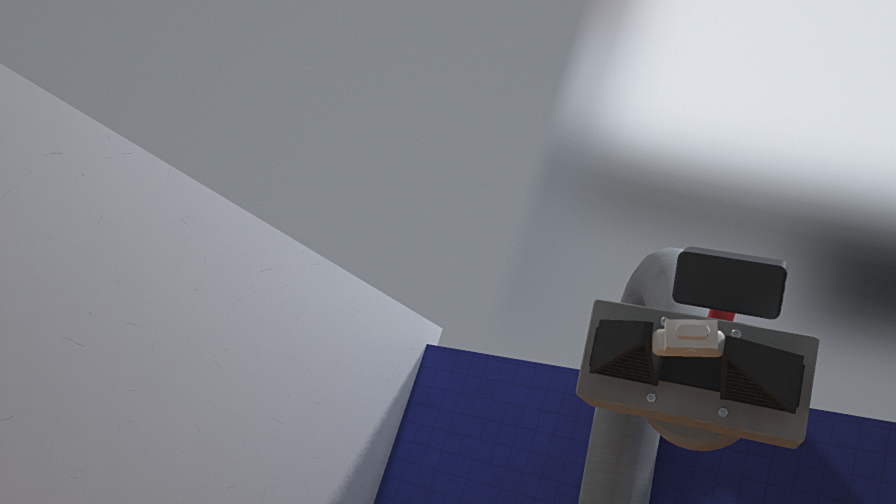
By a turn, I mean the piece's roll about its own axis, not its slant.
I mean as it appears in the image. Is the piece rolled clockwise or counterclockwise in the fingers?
Counterclockwise
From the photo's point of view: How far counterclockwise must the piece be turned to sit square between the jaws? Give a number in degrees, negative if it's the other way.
-10
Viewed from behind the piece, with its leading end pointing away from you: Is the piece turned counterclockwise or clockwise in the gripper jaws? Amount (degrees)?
10 degrees clockwise
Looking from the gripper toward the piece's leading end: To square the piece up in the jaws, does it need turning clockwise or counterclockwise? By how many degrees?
10 degrees counterclockwise
